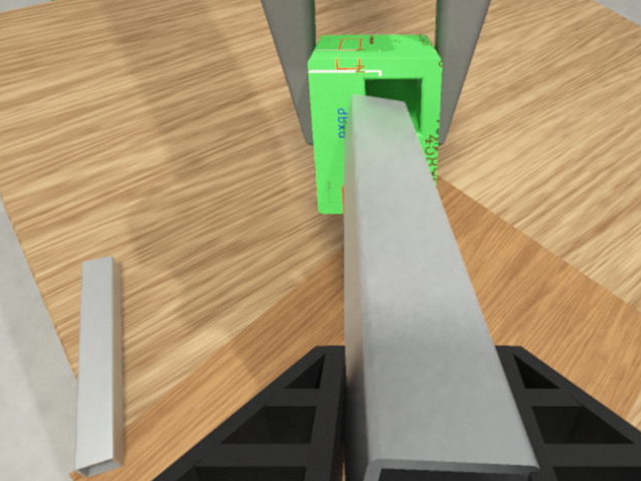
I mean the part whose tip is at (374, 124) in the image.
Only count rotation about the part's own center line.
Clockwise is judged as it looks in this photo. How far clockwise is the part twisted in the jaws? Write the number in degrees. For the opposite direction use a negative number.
10
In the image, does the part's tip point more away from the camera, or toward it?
Away
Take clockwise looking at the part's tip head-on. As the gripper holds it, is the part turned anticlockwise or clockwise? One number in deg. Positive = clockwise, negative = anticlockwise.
-10
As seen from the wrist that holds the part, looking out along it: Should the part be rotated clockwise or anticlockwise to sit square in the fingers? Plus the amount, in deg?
10 degrees anticlockwise
